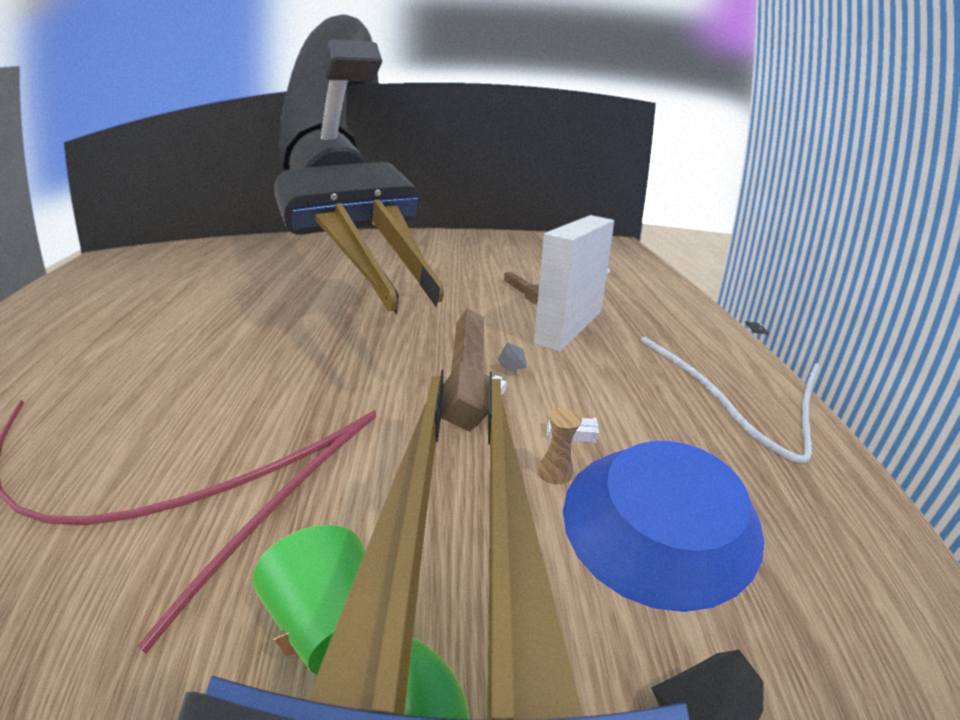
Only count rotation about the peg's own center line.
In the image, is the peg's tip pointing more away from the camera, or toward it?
away
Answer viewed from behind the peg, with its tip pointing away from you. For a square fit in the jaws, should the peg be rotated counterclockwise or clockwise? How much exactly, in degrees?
counterclockwise, 31 degrees
